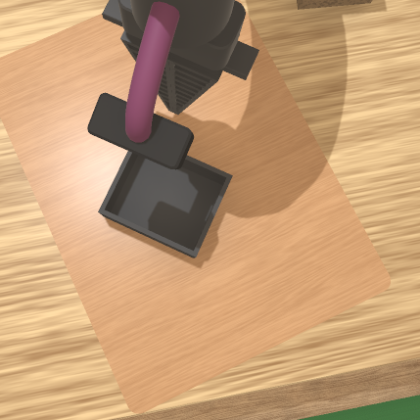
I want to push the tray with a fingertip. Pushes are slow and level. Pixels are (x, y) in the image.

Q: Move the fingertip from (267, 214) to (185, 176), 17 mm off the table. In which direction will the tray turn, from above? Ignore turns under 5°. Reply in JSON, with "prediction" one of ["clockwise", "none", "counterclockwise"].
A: {"prediction": "counterclockwise"}
